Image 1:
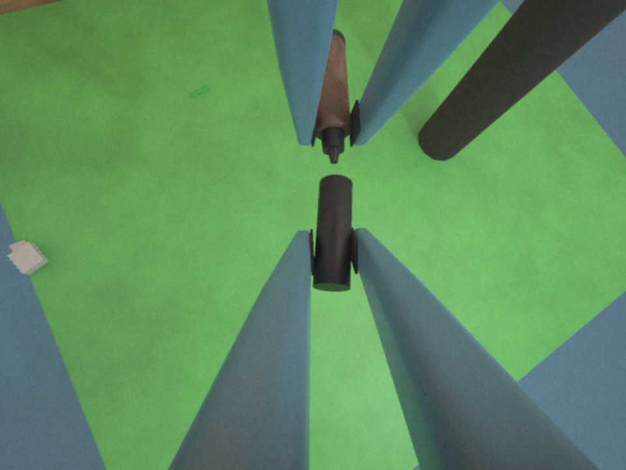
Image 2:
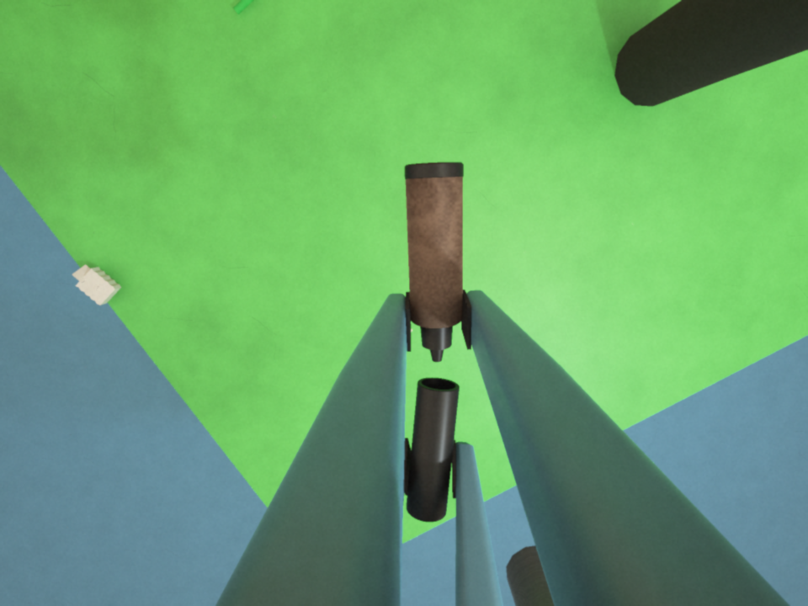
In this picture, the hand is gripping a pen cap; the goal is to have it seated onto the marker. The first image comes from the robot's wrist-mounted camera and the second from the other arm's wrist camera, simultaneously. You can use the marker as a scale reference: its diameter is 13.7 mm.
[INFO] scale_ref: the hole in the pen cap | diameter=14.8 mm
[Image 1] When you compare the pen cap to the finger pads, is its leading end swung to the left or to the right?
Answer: right
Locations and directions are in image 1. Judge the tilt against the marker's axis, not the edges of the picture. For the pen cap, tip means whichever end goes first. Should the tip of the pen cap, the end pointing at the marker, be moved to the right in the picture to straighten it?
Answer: No
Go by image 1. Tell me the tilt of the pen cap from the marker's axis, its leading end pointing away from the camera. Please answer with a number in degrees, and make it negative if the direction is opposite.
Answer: +11
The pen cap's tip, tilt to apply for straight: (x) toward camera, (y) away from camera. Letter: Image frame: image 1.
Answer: x
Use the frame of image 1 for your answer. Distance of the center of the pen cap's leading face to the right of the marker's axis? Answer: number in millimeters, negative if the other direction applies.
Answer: +0.3
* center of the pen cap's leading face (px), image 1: (335, 183)
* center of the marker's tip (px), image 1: (334, 162)
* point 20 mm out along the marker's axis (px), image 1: (336, 197)
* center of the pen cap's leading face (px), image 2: (438, 383)
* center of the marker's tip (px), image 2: (437, 360)
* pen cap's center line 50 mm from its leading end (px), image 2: (427, 492)
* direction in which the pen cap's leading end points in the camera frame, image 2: [0.08, -0.99, -0.12]
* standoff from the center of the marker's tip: 11.6 mm
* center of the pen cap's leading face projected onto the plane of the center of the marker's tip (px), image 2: (438, 358)
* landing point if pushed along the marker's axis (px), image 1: (334, 163)
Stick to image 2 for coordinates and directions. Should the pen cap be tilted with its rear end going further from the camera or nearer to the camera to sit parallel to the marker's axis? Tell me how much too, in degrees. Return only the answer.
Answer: further, 10°
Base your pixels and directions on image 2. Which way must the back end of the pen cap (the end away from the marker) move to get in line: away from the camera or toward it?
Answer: Away from the camera
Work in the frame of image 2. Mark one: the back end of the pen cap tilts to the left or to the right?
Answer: left
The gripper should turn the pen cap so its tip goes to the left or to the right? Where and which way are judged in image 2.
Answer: So the tip goes to the left.
